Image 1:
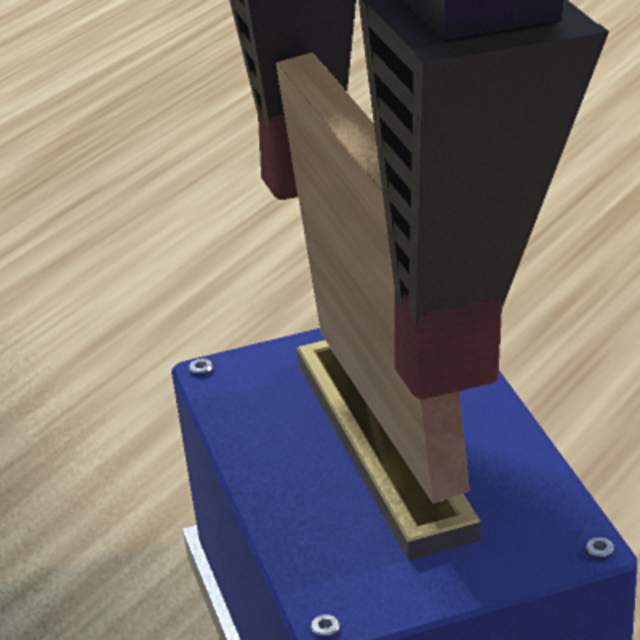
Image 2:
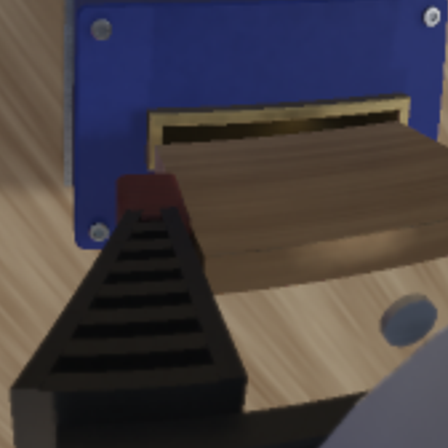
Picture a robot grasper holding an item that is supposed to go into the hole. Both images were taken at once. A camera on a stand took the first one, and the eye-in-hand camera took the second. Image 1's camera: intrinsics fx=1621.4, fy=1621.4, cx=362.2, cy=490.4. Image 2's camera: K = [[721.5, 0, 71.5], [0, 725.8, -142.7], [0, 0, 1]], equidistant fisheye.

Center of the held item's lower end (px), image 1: (390, 407)
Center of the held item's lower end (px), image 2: (281, 149)
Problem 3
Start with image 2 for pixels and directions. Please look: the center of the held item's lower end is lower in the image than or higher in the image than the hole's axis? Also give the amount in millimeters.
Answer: Lower, 0.9 mm
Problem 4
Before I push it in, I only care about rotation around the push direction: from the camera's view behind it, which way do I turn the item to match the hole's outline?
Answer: Clockwise
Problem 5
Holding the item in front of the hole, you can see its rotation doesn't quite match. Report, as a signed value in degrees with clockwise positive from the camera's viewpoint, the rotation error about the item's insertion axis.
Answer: -2 degrees
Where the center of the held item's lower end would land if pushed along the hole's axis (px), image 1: (391, 433)
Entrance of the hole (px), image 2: (285, 136)
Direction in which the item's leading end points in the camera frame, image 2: [-0.01, 0.11, 0.99]
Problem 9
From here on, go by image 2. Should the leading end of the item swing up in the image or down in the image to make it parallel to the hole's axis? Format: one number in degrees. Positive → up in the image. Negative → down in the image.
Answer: 4
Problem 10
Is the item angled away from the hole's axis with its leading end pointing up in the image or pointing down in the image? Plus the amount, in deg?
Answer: Down, 4°
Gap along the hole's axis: 5.7 mm
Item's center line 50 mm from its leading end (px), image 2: (375, 237)
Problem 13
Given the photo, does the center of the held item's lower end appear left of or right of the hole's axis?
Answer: Left
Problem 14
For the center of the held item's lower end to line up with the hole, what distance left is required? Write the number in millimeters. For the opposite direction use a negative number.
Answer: -2.6
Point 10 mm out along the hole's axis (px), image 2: (299, 151)
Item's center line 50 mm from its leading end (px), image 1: (355, 155)
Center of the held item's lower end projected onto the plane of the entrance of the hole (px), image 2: (274, 140)
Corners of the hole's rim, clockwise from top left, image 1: (315, 350), (350, 341), (457, 513), (417, 524)
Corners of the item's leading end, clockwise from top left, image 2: (154, 144), (397, 120), (396, 148), (154, 174)
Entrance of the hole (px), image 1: (381, 426)
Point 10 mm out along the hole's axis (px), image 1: (378, 381)
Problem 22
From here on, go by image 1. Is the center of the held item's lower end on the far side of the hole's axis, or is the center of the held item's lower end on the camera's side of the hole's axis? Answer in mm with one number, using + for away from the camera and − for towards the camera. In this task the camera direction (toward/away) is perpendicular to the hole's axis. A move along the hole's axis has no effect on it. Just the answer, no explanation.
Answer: -2.2
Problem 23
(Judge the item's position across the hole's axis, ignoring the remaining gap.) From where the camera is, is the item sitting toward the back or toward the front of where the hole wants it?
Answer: front
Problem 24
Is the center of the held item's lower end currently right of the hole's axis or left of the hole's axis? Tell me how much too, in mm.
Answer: Right, 1.7 mm
